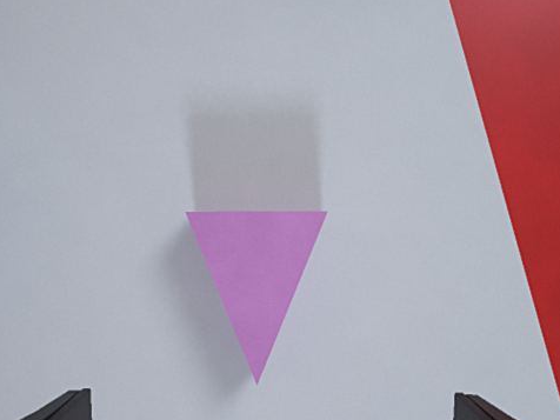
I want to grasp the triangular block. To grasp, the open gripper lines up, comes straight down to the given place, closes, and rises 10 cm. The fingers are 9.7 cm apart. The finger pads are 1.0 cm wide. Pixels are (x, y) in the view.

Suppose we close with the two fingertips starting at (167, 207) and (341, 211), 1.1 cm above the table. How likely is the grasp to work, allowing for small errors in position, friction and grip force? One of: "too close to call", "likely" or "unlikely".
too close to call
